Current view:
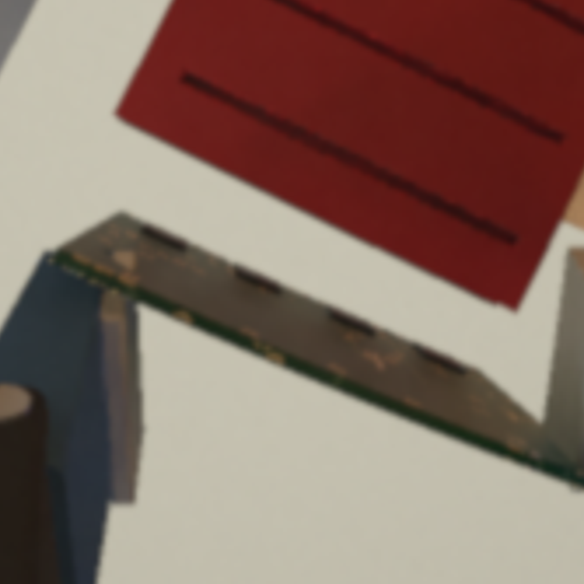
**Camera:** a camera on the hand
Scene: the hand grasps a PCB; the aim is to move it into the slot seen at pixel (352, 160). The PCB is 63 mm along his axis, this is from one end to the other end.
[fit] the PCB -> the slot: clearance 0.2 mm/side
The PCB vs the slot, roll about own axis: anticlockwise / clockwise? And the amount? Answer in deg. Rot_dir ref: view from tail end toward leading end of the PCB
2° anticlockwise
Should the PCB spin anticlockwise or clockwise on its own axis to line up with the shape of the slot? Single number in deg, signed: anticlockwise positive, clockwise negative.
-2
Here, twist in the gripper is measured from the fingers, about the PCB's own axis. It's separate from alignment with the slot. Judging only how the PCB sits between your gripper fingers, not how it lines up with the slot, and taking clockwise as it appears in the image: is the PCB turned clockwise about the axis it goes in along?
Yes
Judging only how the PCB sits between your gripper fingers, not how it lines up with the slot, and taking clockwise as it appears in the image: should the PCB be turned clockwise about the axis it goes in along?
No
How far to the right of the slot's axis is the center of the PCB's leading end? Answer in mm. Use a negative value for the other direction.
-8.9
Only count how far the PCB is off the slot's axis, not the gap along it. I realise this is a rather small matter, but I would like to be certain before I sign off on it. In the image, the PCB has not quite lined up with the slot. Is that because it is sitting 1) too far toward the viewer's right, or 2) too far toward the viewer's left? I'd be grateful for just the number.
2
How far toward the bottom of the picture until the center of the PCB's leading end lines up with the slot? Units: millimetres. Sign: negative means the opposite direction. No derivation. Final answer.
-20.6
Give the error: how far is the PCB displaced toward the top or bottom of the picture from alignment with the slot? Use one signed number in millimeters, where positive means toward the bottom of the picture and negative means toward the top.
+20.6 mm
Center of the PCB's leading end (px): [300, 297]
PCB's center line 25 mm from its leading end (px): [313, 323]
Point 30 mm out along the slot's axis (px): [377, 163]
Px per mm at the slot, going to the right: 6.2
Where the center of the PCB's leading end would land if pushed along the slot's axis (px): [296, 289]
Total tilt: 0°
